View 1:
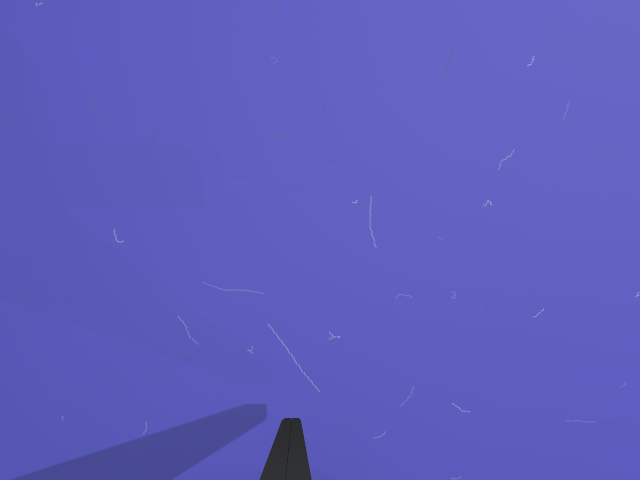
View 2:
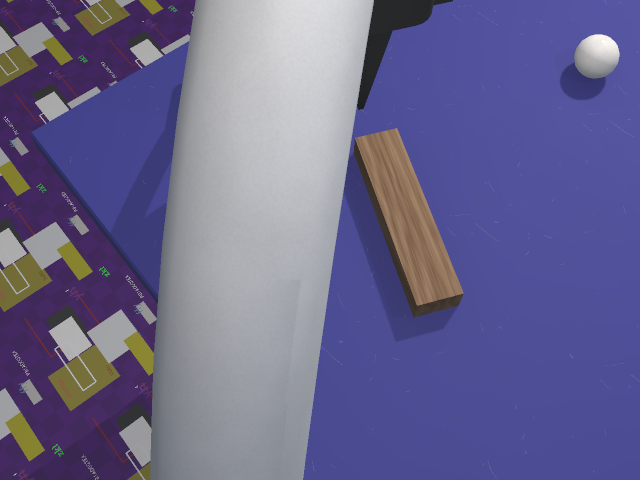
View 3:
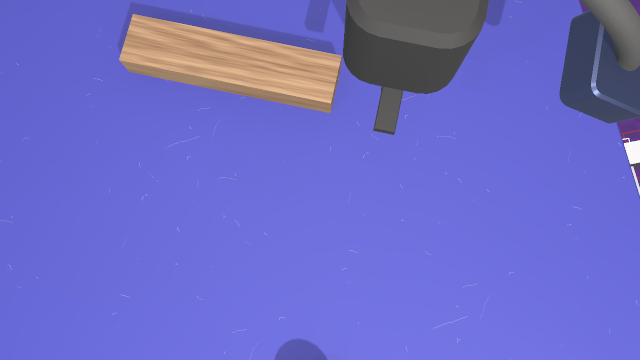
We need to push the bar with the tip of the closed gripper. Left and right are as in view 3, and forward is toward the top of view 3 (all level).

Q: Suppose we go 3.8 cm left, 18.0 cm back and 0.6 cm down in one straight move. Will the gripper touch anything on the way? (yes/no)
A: no
